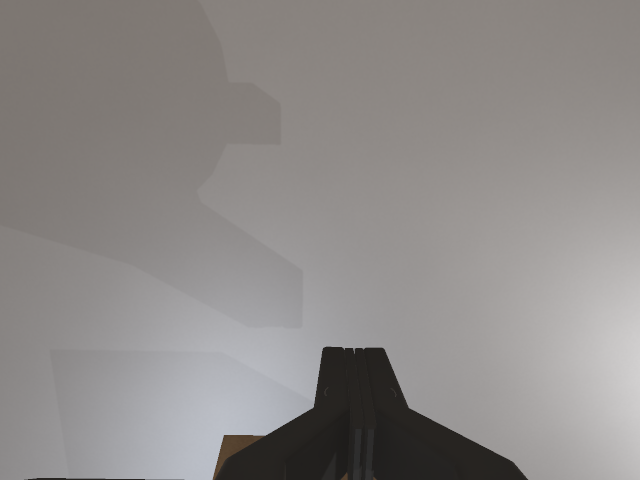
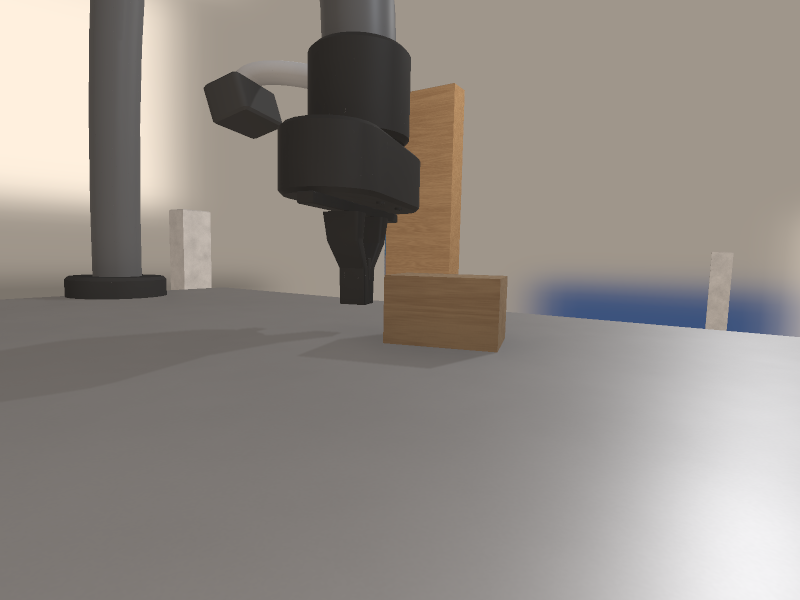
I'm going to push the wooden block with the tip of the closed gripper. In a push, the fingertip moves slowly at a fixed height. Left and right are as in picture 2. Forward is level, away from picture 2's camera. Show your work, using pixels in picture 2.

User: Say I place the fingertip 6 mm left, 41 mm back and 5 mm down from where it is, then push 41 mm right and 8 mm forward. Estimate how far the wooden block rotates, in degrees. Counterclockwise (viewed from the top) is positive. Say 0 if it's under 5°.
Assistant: Center of mass: [447, 308]
Path: [338, 319] to [414, 319]
The line of the push goes through the center of mass.
That leaves almost no lever to turn it.
Answer: 0
